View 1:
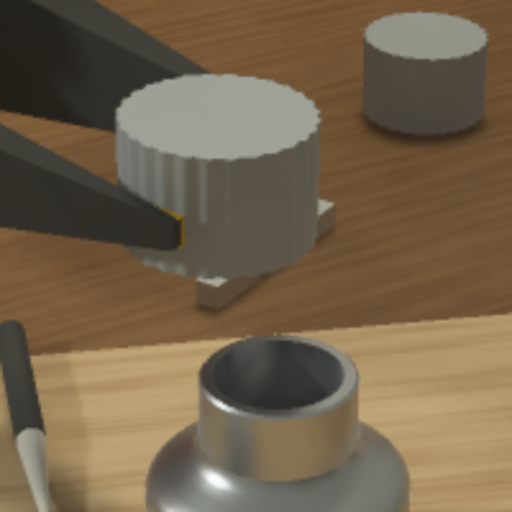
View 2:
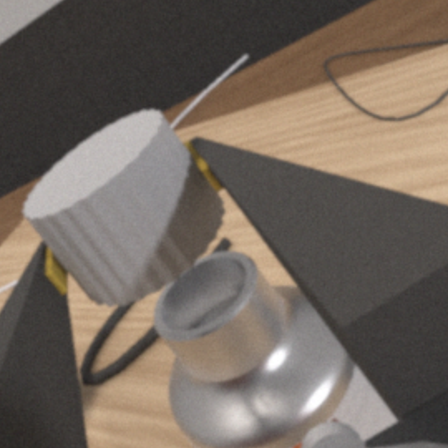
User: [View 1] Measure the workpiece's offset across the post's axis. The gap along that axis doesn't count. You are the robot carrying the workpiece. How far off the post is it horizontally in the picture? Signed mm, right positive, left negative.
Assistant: -13.1 mm
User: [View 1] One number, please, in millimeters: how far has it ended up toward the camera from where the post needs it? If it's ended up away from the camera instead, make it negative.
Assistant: -11.4 mm
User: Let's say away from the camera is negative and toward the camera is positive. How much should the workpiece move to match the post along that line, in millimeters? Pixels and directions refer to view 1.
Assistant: +11.4 mm
